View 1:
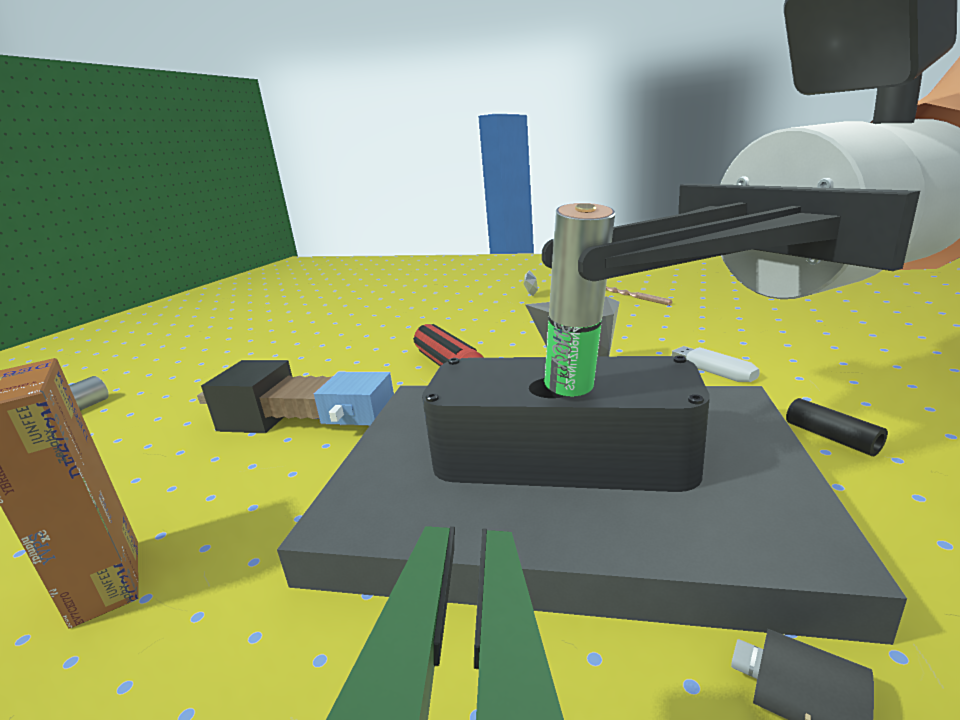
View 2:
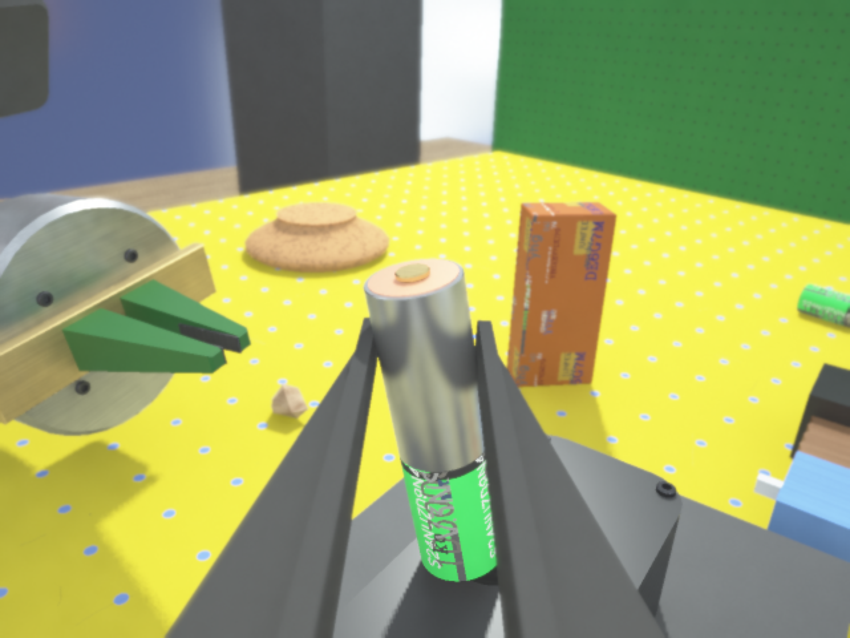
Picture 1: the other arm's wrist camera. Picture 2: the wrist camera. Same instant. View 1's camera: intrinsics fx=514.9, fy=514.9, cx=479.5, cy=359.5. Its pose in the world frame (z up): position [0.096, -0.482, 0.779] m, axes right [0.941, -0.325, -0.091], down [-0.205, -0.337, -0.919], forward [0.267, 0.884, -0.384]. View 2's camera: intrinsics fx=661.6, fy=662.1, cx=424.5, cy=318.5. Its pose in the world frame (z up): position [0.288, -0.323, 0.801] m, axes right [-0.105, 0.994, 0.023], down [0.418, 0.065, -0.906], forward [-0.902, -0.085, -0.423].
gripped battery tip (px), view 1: (568, 382)
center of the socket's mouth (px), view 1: (552, 387)
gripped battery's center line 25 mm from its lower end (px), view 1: (574, 324)
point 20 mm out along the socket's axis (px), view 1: (550, 339)
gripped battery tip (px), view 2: (462, 549)
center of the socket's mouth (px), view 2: (490, 552)
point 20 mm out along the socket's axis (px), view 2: (496, 481)
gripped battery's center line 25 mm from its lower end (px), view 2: (445, 457)
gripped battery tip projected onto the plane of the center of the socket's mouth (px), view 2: (461, 562)
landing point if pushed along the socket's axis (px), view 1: (569, 391)
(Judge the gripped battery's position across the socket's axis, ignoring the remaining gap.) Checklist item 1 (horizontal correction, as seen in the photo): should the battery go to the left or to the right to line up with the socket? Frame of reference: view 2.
Right
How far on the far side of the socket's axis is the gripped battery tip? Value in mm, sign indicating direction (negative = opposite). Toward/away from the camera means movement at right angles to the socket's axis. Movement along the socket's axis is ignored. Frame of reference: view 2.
-3.8
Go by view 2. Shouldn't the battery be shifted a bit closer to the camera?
No
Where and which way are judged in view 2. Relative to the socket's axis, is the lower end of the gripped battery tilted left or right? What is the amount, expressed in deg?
10° right
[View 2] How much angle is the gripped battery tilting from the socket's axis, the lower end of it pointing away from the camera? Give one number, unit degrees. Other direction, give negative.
1
